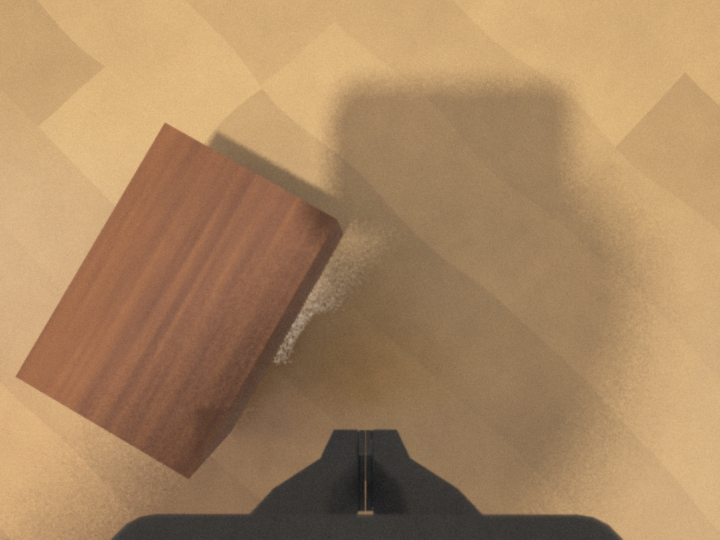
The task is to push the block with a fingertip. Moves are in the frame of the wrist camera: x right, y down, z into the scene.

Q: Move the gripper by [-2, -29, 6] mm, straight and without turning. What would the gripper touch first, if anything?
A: Nothing

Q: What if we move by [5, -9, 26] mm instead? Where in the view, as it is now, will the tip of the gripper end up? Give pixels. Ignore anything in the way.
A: [376, 399]

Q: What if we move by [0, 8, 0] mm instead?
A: [365, 479]
